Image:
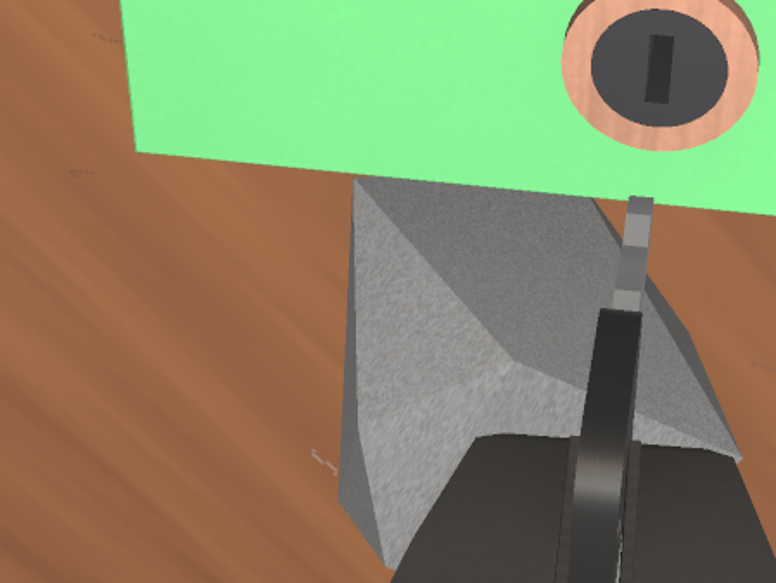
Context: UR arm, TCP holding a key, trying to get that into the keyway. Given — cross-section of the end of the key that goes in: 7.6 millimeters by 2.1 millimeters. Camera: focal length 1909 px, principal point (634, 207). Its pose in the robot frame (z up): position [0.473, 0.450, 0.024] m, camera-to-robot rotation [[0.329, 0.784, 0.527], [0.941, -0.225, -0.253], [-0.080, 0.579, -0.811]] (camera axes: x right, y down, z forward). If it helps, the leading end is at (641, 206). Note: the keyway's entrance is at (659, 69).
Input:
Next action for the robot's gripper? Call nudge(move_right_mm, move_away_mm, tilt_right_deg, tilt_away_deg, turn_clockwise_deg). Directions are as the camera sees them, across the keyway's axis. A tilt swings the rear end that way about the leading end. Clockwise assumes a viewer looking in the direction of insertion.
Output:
nudge(0.0, 0.0, 0, 0, 0)

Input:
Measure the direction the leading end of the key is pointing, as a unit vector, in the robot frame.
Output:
[0.00, 0.00, -1.00]

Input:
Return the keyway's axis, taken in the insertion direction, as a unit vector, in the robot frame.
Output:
[0.00, 0.00, -1.00]

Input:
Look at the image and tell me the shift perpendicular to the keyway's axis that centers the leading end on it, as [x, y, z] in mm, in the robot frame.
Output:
[0.0, 0.0, 0.0]
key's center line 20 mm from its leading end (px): (621, 351)
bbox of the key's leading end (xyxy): [628, 195, 654, 218]
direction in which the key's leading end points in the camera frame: [0.08, -0.58, 0.81]
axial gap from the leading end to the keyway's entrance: 23.3 mm
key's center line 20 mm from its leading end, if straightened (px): (621, 352)
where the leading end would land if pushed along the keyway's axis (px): (659, 69)
